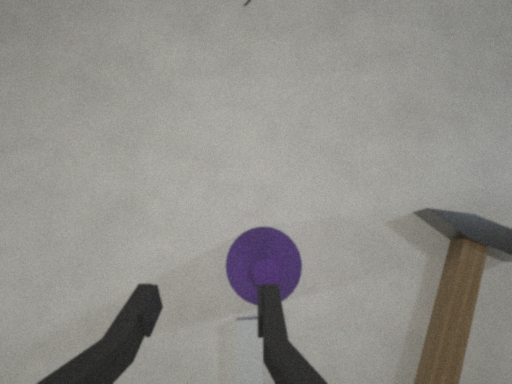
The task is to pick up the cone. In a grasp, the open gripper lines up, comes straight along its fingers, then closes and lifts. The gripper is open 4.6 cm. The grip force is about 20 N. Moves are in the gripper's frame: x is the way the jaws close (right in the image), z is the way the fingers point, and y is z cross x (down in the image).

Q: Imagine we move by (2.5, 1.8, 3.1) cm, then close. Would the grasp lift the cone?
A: Yes.

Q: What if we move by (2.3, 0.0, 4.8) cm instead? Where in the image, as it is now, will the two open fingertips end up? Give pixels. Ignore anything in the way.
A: (222, 236) and (294, 236)

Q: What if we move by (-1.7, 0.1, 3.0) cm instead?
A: (150, 255) and (228, 255)

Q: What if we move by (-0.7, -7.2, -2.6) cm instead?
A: (47, 174) and (226, 173)

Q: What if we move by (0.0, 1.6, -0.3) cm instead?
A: (164, 323) and (258, 323)

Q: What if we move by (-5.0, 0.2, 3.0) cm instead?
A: (96, 256) and (173, 256)

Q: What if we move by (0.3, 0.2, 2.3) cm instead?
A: (180, 265) and (263, 265)

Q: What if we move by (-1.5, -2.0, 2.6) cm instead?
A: (143, 229) and (229, 228)
